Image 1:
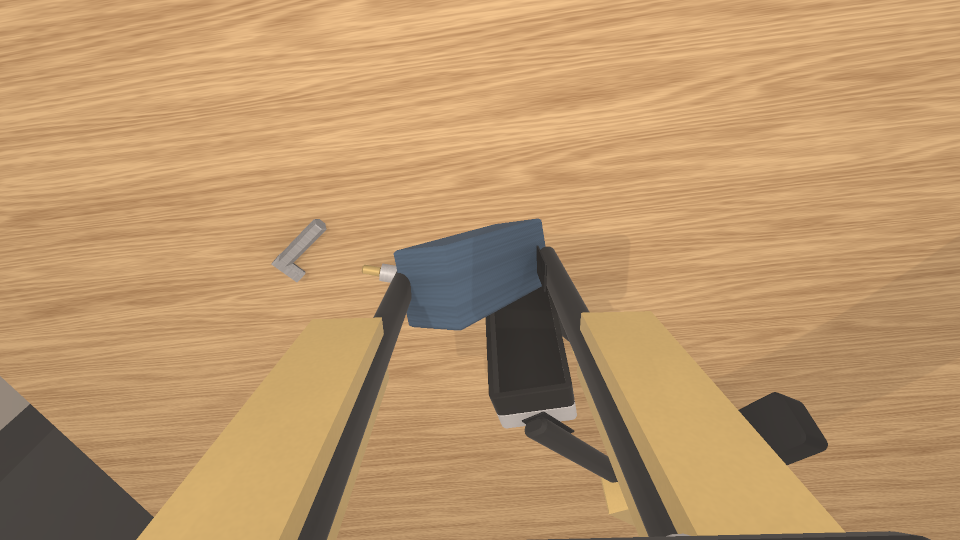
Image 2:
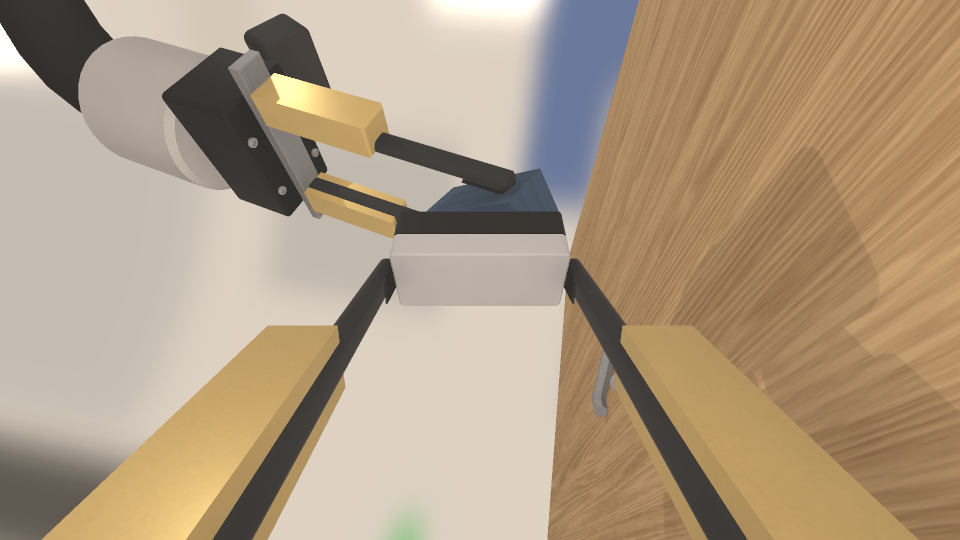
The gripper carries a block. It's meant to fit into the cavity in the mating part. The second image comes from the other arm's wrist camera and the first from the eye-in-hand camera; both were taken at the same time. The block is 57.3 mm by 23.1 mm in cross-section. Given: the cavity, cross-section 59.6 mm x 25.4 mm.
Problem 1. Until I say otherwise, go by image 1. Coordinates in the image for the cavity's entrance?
(521, 321)
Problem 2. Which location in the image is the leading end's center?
(487, 302)
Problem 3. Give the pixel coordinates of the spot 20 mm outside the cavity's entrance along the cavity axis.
(512, 288)
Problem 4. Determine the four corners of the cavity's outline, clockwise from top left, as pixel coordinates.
(487, 275), (542, 265), (566, 383), (494, 393)
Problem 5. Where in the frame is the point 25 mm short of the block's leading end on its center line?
(474, 236)
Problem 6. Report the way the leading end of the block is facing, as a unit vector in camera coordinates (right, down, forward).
[0.18, 0.97, 0.16]
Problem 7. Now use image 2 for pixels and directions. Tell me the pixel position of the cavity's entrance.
(480, 238)
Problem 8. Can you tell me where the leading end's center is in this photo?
(473, 228)
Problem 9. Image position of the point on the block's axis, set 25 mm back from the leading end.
(501, 199)
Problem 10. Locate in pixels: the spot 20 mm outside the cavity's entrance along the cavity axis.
(480, 208)
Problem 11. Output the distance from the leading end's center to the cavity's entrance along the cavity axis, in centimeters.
1.79 cm
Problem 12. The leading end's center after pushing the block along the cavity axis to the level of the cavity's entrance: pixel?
(473, 256)
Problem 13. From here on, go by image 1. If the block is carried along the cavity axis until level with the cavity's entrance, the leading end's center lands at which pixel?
(496, 331)
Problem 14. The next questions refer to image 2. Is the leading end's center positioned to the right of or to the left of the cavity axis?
left
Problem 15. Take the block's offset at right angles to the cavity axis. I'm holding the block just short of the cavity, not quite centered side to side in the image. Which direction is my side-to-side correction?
Rightward.
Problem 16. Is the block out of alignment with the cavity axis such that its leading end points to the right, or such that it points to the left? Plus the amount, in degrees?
left, 33 deg
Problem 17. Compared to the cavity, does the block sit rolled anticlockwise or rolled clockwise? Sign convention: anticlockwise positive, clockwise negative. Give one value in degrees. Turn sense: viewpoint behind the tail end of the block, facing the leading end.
-32
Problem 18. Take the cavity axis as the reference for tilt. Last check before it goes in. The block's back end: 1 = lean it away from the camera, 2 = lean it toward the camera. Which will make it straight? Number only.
1
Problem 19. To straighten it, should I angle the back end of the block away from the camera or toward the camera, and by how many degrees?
Away from the camera, 2 degrees
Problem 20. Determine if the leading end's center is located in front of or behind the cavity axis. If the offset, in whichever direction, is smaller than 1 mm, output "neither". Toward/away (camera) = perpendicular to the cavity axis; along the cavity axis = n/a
behind
